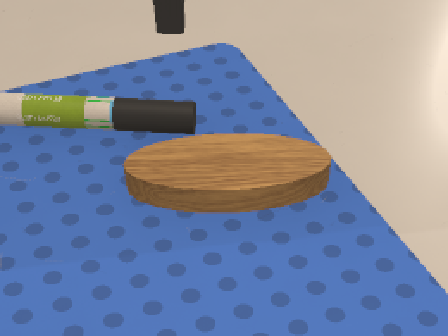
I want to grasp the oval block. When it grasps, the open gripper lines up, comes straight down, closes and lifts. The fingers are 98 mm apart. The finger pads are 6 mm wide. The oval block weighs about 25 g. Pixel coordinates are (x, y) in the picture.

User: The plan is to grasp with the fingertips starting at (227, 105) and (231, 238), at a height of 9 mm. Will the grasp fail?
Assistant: No.
